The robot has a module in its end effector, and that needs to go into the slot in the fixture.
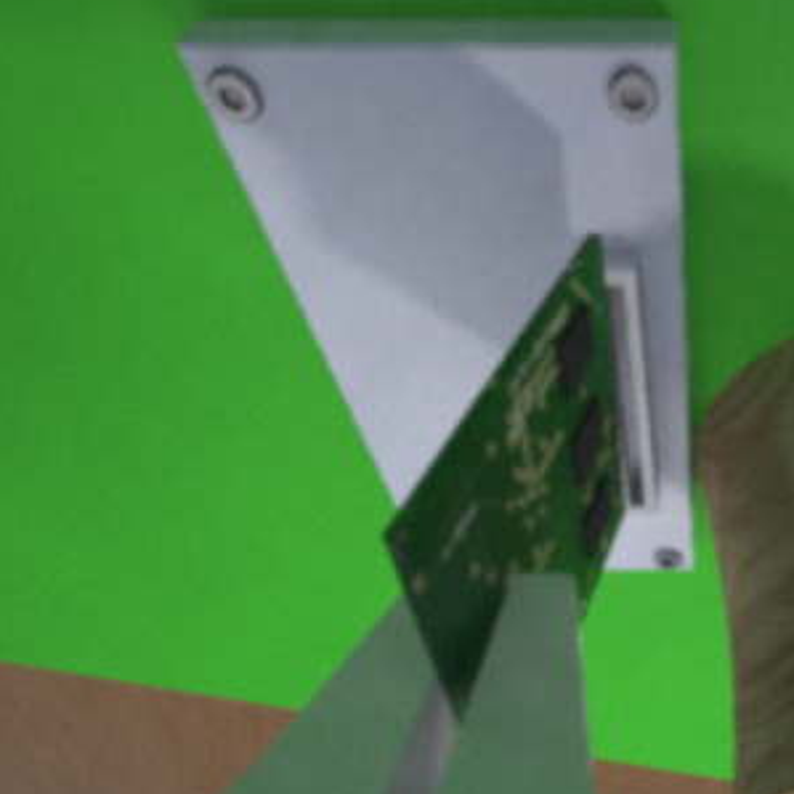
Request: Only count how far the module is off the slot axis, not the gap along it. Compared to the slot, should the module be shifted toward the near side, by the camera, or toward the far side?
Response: Toward the far side, 14 mm.
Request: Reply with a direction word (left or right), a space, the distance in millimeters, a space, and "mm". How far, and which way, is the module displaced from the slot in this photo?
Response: left 3 mm
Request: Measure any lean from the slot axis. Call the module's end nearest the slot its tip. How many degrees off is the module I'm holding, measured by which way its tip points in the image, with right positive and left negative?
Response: 12°
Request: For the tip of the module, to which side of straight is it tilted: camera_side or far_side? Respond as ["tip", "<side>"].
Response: ["tip", "far_side"]
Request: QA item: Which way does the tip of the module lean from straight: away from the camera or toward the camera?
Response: The tip leans 5° away from the camera.
